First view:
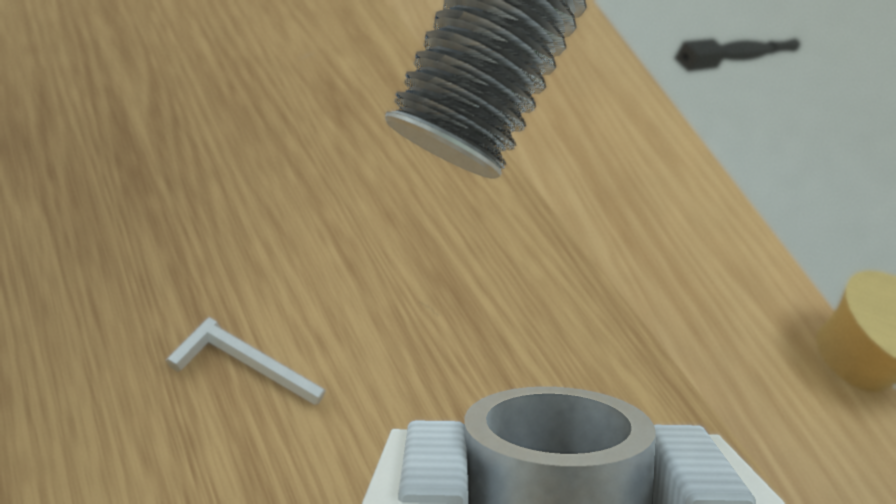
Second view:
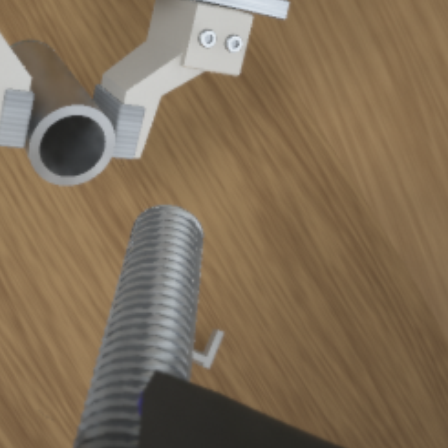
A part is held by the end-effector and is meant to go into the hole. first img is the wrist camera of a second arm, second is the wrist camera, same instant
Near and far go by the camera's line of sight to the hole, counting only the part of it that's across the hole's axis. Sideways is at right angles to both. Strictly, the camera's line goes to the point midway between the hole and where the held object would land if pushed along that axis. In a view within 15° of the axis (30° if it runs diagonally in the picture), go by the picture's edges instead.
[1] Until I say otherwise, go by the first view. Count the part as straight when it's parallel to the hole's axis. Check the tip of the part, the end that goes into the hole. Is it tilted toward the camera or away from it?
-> Toward the camera

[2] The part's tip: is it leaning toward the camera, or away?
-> toward

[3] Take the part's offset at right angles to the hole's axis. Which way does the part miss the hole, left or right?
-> left

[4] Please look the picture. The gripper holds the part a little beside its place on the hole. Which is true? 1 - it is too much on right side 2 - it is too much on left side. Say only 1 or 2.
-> 2

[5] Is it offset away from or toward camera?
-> Away

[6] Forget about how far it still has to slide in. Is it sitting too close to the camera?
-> No
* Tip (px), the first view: (440, 150)
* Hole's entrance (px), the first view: (557, 420)
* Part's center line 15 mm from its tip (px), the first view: (498, 37)
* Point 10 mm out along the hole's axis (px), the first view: (558, 339)
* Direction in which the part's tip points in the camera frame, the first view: [-0.45, 0.89, 0.02]
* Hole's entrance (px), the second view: (72, 146)
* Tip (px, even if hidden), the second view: (167, 233)
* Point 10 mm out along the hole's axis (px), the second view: (84, 165)
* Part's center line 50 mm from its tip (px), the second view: (134, 413)
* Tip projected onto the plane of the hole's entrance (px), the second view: (118, 165)
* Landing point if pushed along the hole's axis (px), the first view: (444, 406)
